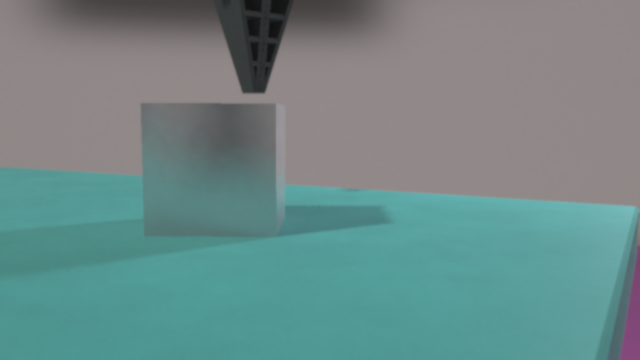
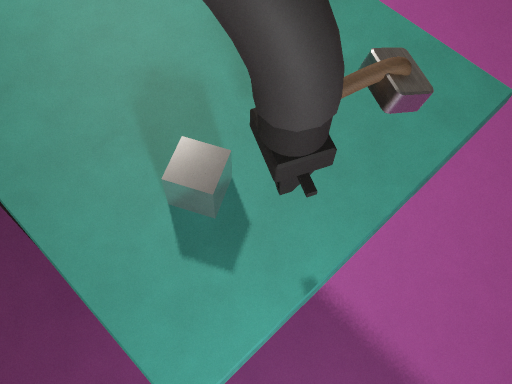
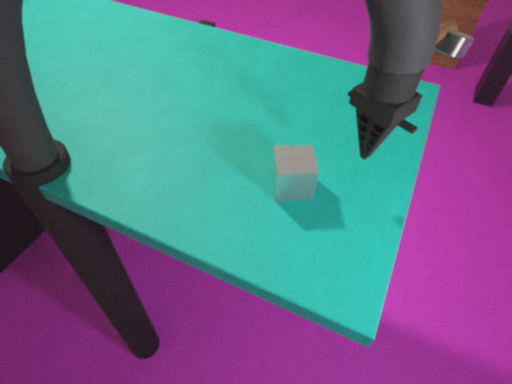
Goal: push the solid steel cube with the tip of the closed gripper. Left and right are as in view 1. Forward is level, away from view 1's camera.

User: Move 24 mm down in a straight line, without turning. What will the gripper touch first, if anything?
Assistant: Nothing
